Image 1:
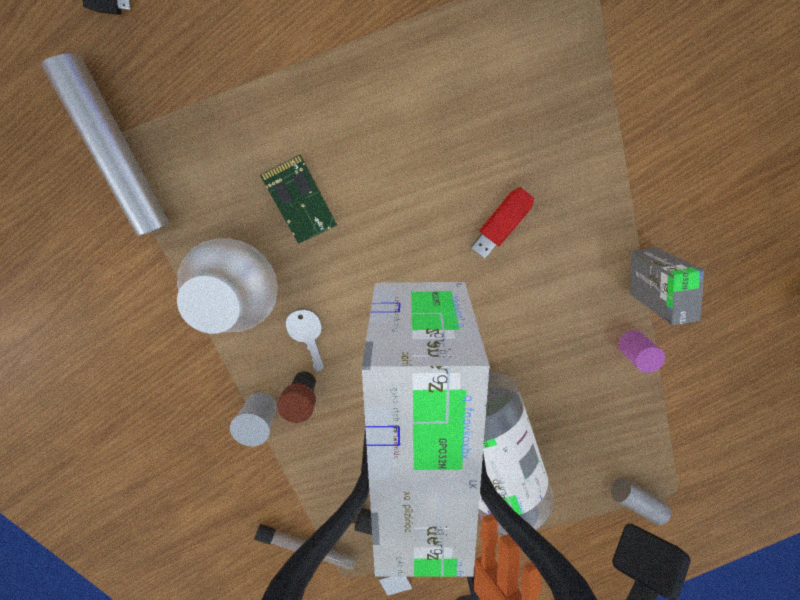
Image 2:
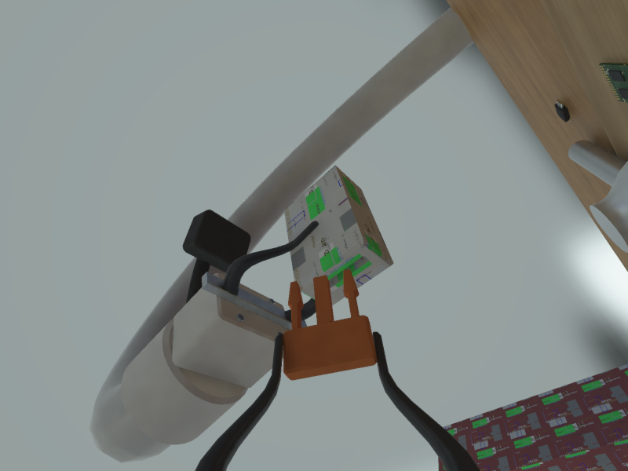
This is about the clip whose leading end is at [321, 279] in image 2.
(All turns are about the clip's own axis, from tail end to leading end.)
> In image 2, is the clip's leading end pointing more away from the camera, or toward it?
away
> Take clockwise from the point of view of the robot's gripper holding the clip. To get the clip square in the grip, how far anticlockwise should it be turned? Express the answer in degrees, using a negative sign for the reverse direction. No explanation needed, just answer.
-13.9
